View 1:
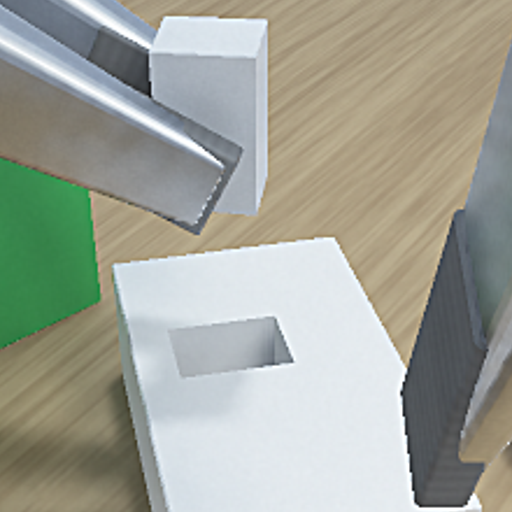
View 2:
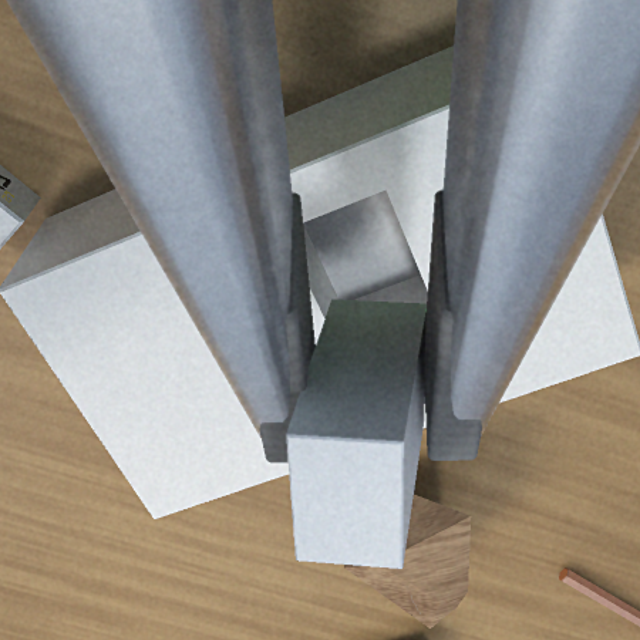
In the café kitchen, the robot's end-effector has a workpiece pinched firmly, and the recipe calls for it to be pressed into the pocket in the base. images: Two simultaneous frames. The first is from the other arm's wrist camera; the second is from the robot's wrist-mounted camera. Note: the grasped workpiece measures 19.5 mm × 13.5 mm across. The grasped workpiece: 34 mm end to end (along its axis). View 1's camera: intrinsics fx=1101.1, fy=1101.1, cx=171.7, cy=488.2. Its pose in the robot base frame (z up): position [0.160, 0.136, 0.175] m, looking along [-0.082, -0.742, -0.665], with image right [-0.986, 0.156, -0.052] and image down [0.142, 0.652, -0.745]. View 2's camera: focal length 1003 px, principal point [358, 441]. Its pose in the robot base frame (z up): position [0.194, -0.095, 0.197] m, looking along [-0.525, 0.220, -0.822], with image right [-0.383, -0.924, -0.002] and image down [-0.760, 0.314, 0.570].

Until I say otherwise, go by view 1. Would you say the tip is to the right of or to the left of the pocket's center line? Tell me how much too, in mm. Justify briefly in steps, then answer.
Tip at [214, 193], pocket at [229, 345]
Gap along the axis ≈ 35.6 mm
Pushed straight in, it lands at [218, 338]
Its miss has a component of 10.3 px left
Scale that way ≈ 4.44 px/mm
Offset = 10.3 / 4.44 = 2.3 mm
Final answer: 2.3 mm left
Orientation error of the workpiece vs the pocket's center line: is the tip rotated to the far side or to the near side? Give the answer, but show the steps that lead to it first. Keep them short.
If it were straight, the workpiece would be seen about 63° from end-on
It's seen about 56° from end-on
Its tail end leans 63 - 56 = 7° to the near side, so its tip points to the far side
Final answer: far side
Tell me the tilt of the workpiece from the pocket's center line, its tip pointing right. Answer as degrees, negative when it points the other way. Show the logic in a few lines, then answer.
Tip at [214, 193]
30 mm back along its center line: [209, 54]
If it were straight, that would be at [210, 44]
The difference has a component of 1.4 px left
At about 5.4 px/mm, that's 1.4 / 5.4 = 0.3 mm
Its tail end leans asin(0.3 / 30) = 1° that way, so its tip points right
Final answer: 1
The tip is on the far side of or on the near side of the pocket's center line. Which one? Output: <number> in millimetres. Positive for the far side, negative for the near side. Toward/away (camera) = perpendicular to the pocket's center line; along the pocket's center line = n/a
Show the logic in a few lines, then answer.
View 1: tip at [214, 193], pocket at [229, 345]
View 2: tip at [379, 360], pocket at [361, 273]
Let g be the gap along the axis, d the offset away from view 1's camera, and s the offset to the right in view 1
s ≈ -2.3 mm
In view 1 it looks 31.1 mm out along the axis: 0.82 g + 0.57 d = 31.1
In view 2 it looks 2.6 mm across the axis (right is positive): 0.98 d + 0.21 s = 2.6
Solving: g = 35.7 mm, d = 3.1 mm
Final answer: 3.1
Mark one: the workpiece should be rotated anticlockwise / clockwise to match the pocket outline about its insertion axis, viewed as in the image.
anticlockwise
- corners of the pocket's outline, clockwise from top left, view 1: [167, 329], [275, 315], [294, 362], [180, 378]
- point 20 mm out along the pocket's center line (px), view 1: [227, 267]
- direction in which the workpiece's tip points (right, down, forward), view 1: [0.06, 0.65, 0.76]
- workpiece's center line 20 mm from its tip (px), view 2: [361, 439]
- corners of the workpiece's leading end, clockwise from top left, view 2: [331, 298], [427, 302], [424, 417], [336, 412]
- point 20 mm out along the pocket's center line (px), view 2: [361, 327]
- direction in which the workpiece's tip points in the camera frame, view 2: [0.13, -0.58, 0.80]
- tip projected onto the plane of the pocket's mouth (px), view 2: [376, 258]
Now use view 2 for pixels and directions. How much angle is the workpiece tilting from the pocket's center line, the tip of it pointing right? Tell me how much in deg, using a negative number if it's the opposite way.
8
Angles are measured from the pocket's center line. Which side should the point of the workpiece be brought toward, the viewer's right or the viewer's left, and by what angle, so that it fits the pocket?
The viewer's left, 8°
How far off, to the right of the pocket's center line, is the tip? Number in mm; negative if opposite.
2.7
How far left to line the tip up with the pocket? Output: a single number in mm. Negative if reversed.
2.7
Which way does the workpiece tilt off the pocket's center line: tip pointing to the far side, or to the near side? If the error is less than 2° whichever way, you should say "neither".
neither
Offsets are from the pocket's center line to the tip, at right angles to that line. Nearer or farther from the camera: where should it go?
farther
